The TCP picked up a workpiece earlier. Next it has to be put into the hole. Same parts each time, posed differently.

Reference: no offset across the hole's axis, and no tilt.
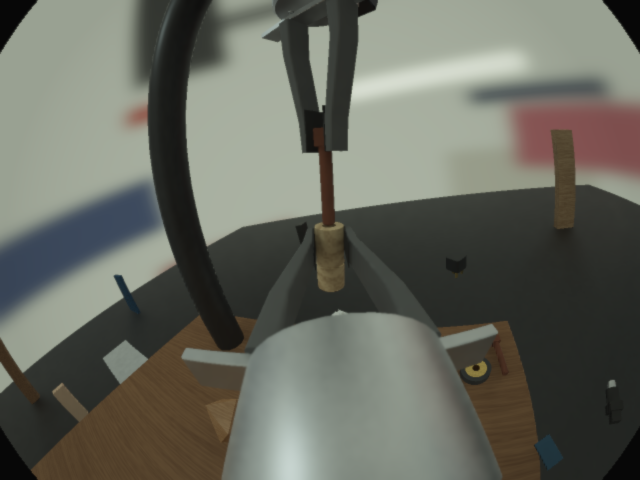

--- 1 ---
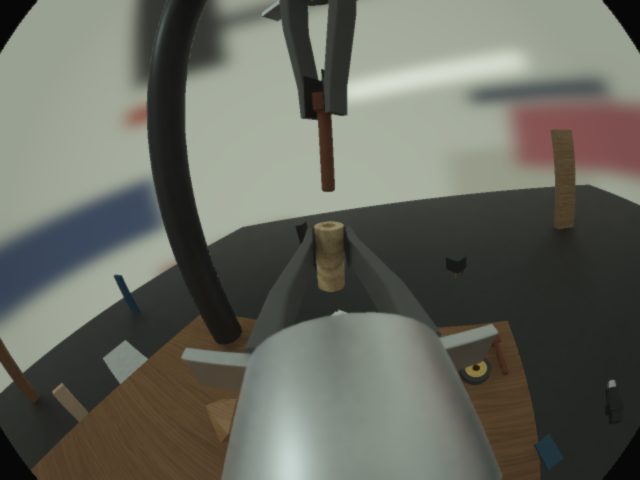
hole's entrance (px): [328, 225]
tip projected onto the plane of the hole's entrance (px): [330, 226]

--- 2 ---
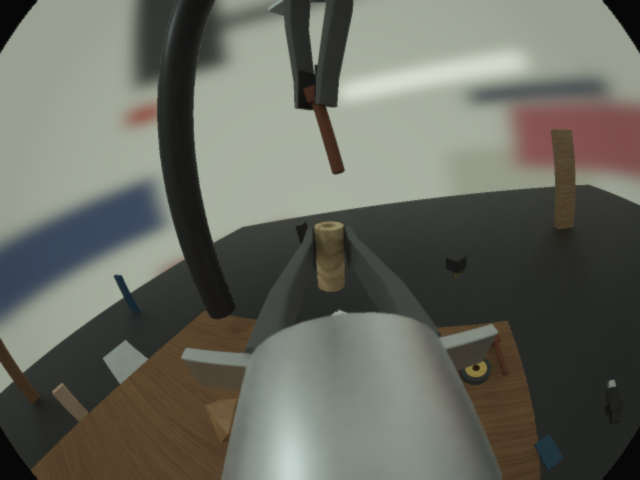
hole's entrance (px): [328, 225]
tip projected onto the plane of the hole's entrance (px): [340, 224]

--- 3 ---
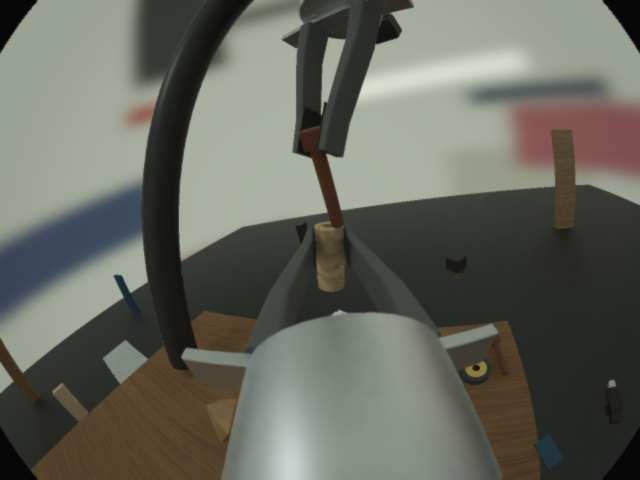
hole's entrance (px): [328, 225]
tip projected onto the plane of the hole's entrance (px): [338, 227]

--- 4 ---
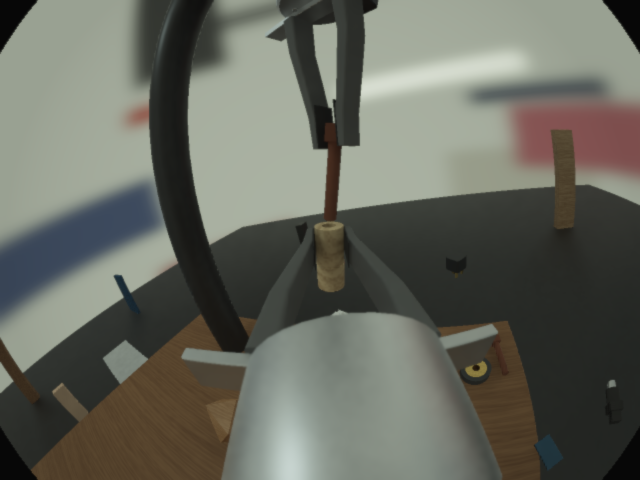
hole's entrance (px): [328, 225]
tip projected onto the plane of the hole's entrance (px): [330, 225]
